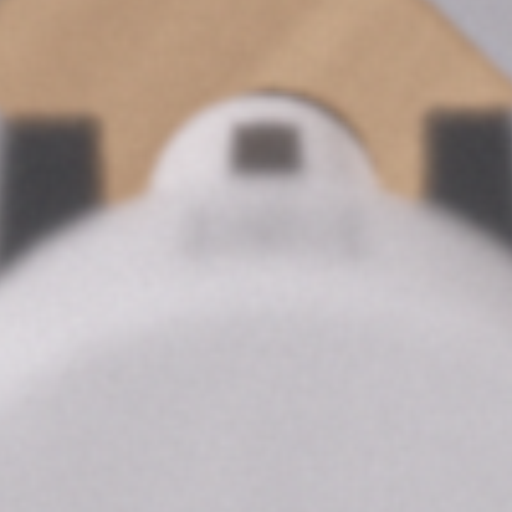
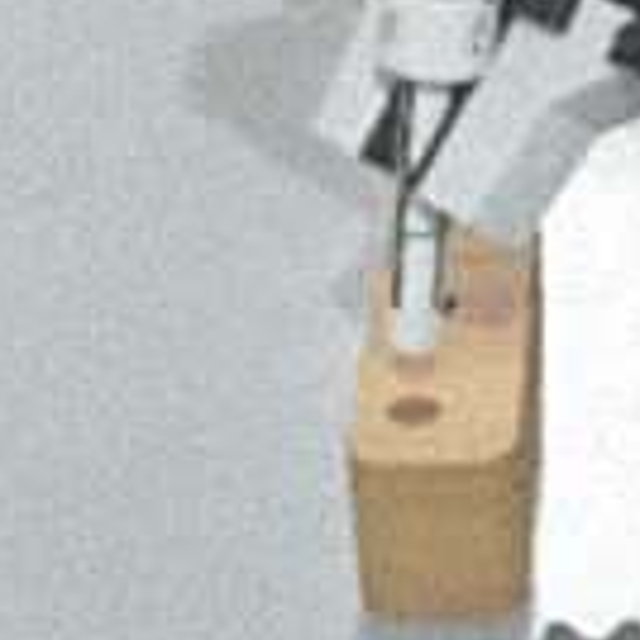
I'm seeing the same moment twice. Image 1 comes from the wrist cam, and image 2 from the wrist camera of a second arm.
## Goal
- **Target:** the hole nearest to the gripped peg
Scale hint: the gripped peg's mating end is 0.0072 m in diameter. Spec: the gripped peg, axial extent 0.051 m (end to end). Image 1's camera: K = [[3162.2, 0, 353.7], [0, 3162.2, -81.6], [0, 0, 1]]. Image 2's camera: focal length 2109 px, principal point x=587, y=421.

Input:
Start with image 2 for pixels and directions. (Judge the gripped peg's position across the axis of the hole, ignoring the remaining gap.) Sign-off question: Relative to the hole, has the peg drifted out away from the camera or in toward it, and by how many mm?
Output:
In toward the camera, 1 mm

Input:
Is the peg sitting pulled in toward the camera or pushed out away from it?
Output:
Pulled in toward the camera, 1 mm.

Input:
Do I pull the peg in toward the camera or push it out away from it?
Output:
Push it out away from the camera, 1 mm.

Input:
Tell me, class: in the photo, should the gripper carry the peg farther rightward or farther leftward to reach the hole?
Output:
It should carry it farther leftward.

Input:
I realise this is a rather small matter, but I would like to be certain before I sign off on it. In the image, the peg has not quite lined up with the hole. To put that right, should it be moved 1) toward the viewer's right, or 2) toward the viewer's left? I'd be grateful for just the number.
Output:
2

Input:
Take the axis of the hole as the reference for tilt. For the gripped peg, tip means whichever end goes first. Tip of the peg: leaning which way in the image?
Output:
Left
